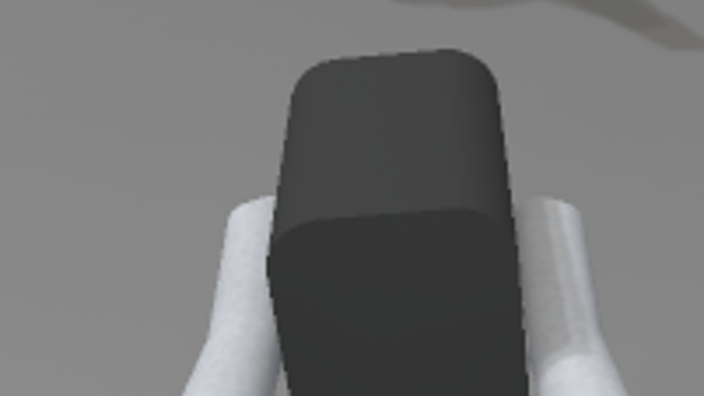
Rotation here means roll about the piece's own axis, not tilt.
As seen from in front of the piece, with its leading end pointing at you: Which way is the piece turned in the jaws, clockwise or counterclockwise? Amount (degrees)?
clockwise, 6°
